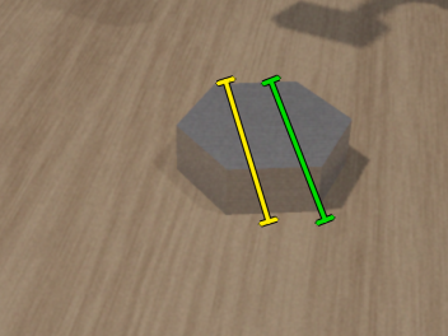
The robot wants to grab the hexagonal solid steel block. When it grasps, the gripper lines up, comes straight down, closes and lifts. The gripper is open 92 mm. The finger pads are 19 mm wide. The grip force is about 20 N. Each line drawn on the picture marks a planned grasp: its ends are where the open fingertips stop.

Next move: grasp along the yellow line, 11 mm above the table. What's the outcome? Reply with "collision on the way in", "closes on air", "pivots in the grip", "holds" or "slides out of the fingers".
holds
